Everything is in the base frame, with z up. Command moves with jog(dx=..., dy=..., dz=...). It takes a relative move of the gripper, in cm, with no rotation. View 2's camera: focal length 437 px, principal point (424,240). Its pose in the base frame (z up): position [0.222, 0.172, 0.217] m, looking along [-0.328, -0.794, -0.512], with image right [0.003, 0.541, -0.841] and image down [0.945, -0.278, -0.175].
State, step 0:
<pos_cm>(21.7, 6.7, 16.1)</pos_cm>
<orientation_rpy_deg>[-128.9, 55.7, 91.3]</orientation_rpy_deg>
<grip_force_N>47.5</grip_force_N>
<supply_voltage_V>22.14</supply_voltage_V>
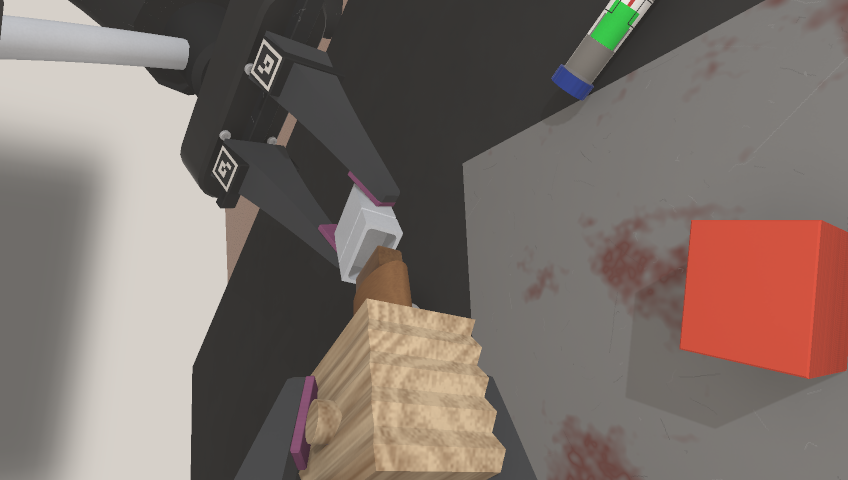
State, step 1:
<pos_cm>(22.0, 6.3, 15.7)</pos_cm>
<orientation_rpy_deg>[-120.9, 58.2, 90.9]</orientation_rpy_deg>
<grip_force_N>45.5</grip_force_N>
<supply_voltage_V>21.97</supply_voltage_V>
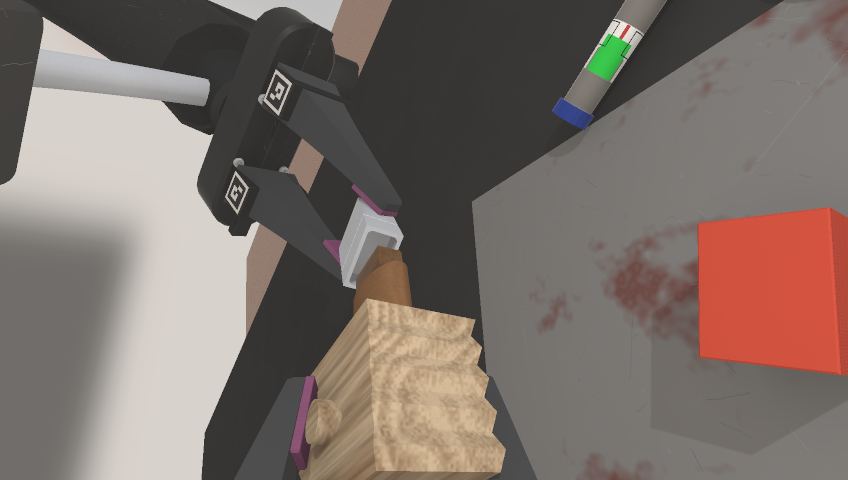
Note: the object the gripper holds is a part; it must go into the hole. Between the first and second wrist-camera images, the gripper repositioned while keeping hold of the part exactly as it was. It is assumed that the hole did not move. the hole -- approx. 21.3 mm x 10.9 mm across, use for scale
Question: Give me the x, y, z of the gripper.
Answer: (22.0, 6.3, 15.7)
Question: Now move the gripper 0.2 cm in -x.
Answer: jog(dx=-0.2, dy=0.0, dz=0.0)
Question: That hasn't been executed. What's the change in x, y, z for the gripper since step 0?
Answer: (0.3, -0.4, -0.4)
